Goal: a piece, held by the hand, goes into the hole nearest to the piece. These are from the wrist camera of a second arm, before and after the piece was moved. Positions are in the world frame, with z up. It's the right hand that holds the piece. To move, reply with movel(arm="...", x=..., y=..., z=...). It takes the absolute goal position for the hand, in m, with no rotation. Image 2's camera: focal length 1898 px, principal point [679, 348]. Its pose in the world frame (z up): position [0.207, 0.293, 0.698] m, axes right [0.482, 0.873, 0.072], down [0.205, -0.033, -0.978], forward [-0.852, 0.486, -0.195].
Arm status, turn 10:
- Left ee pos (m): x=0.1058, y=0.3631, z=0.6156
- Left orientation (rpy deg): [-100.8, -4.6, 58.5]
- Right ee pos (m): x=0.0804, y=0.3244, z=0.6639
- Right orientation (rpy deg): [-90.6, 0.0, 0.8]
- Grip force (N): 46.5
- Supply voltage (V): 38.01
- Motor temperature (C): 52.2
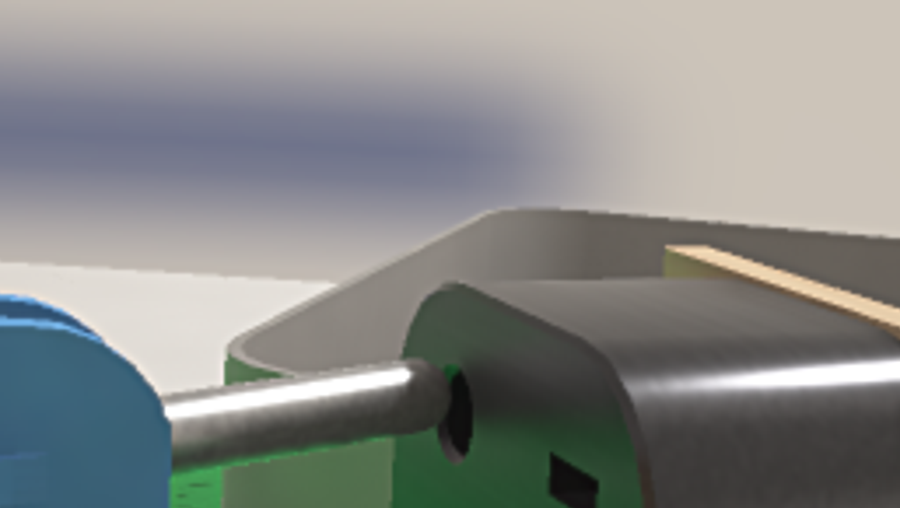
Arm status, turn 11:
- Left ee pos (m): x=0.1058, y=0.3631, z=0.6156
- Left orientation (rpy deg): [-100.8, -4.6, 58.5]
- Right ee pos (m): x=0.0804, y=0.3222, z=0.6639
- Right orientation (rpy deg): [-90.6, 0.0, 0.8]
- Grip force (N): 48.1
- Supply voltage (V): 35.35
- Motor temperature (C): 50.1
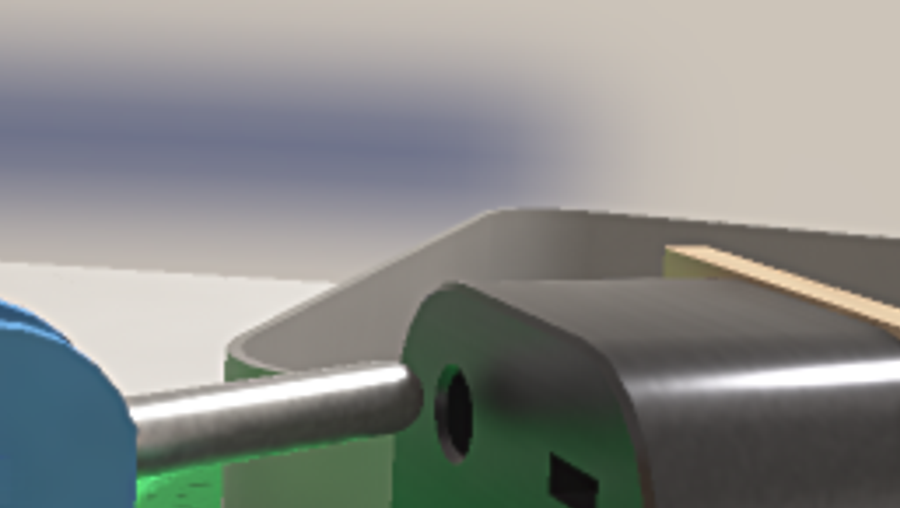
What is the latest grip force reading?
48.1 N
